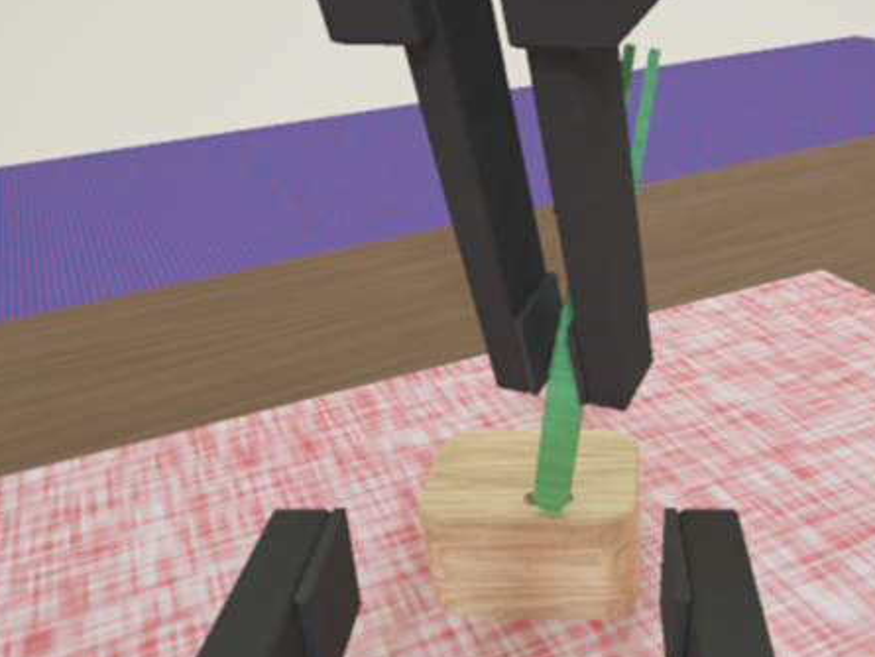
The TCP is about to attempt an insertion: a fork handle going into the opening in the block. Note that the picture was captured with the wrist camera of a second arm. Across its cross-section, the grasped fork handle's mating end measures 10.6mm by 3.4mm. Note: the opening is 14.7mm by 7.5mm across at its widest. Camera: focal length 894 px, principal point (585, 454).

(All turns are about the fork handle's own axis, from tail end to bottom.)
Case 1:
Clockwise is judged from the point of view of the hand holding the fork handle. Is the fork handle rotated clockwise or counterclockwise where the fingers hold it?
counterclockwise
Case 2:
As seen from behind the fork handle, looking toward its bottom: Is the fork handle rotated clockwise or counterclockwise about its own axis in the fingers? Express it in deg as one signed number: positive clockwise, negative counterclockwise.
-18
